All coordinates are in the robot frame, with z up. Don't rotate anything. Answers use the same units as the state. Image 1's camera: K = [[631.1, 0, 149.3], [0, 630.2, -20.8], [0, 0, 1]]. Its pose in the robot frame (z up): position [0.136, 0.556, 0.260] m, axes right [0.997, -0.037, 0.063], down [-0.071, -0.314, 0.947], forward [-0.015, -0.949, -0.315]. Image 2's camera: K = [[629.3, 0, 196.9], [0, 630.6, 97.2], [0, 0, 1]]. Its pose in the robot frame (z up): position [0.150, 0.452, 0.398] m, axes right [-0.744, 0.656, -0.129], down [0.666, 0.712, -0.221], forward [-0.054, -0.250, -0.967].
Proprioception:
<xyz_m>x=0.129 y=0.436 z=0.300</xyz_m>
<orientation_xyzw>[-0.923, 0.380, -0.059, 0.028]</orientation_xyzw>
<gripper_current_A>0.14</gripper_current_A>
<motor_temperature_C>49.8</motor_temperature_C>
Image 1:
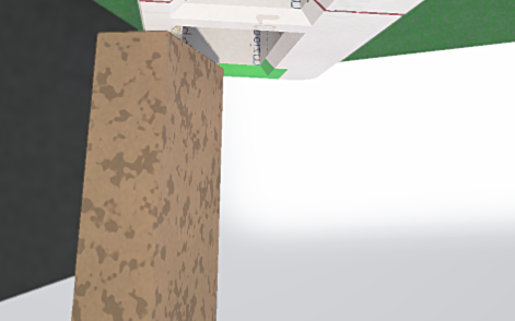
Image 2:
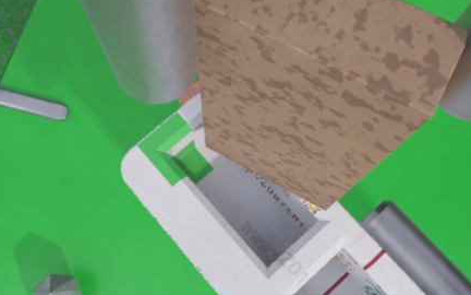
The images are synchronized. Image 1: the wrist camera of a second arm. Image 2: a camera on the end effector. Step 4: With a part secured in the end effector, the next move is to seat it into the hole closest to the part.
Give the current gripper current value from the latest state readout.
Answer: 0.14 A
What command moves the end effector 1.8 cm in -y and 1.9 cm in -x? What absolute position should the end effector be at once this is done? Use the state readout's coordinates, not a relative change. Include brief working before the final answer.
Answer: Now at x=0.129 y=0.436 z=0.300
Move by x=-0.019 y=-0.018 z=0.000
x: 0.129 - 0.019 = 0.110
y: 0.436 - 0.018 = 0.418
z: 0.300 + 0.000 = 0.300
Answer: x=0.110 y=0.418 z=0.300
